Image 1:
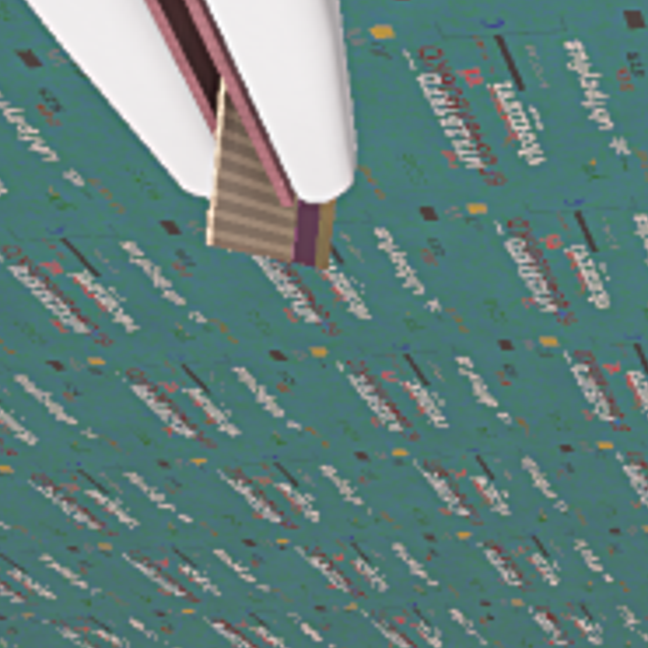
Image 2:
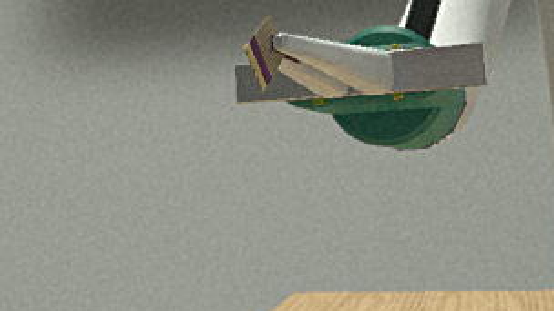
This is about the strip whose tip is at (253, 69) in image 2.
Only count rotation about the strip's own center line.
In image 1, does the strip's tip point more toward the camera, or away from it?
away

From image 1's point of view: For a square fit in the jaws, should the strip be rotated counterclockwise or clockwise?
counterclockwise
